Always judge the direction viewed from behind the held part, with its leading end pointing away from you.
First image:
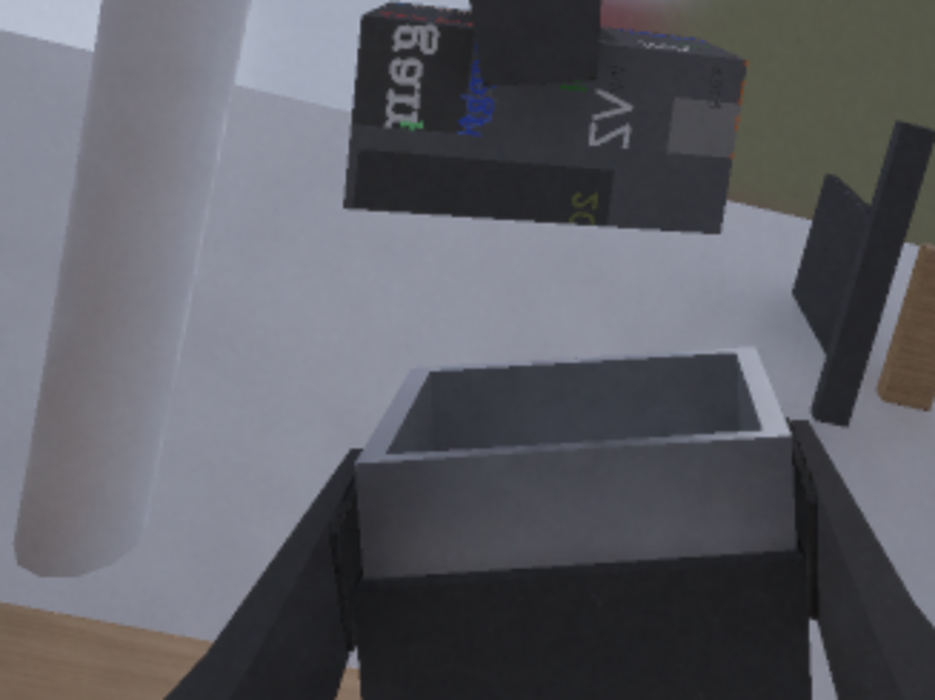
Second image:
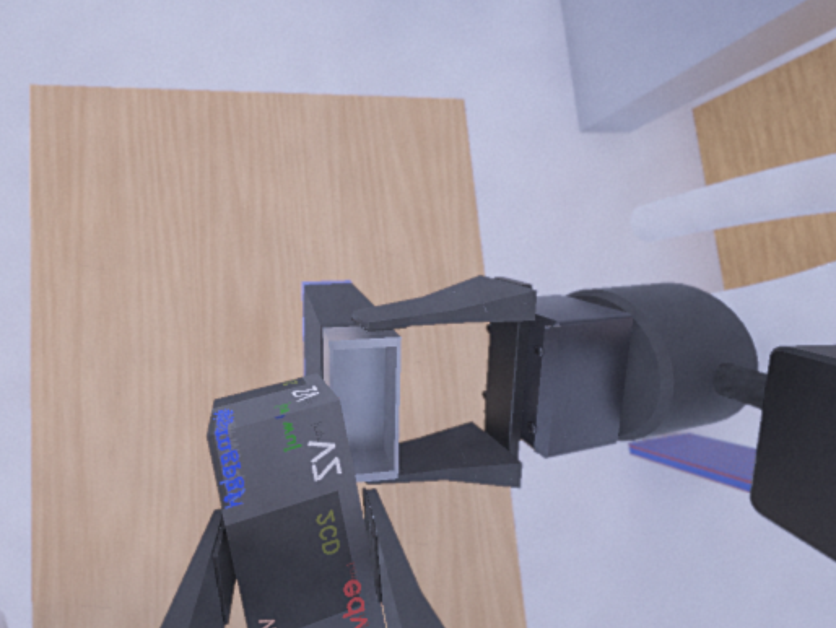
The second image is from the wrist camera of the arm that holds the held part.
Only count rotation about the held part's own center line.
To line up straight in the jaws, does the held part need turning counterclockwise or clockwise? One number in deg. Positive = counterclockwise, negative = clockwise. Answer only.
-5.4
